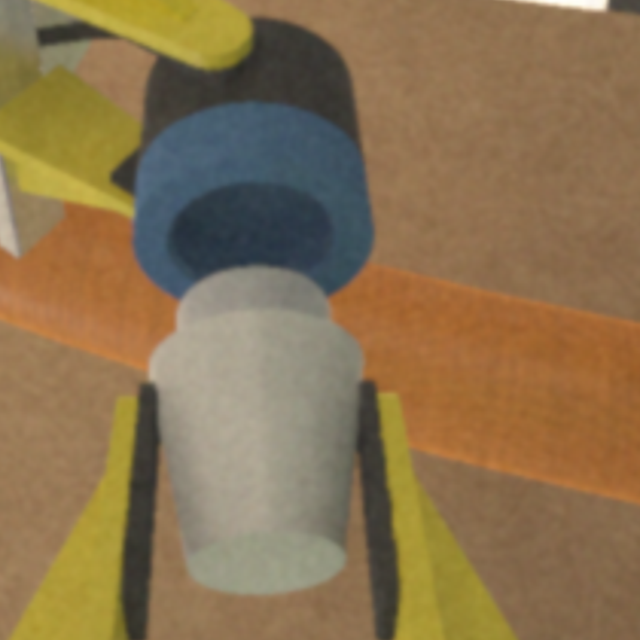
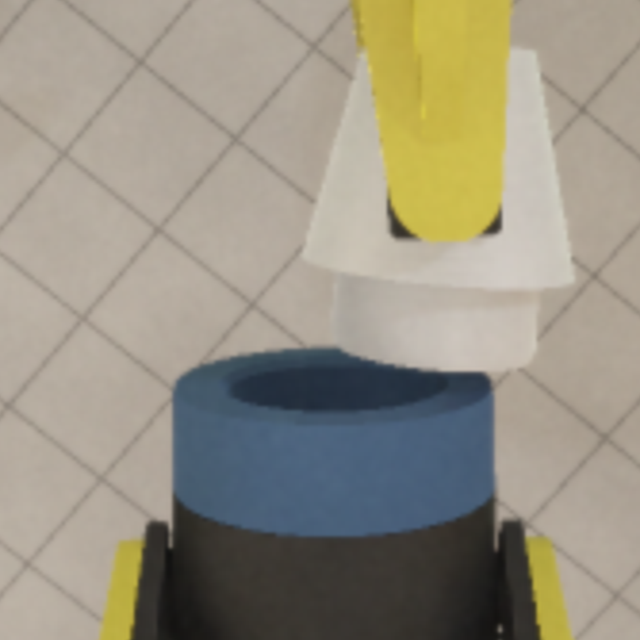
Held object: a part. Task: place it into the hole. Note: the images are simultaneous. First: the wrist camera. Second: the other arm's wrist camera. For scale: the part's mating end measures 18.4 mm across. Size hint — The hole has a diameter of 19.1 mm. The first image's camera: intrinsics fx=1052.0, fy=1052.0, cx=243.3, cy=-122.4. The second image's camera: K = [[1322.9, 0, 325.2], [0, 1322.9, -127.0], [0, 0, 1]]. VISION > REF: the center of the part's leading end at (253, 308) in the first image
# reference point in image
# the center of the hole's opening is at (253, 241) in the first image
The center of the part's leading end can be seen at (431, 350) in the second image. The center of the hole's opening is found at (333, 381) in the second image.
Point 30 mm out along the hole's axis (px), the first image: (260, 507)
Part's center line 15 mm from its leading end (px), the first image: (260, 436)
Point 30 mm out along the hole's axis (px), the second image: (330, 46)
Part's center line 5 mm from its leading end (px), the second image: (435, 293)
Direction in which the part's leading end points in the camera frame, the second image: [-0.08, 0.98, -0.16]
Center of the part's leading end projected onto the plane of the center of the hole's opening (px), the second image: (432, 381)
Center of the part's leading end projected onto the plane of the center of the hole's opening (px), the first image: (252, 289)
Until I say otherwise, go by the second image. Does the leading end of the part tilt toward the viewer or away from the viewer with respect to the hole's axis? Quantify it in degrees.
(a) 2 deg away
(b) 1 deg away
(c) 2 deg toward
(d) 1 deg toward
c
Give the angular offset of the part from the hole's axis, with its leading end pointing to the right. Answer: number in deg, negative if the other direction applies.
-5
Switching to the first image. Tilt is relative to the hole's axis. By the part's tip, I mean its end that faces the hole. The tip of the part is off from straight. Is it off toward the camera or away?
toward
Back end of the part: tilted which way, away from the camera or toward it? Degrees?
Away from the camera, 5°
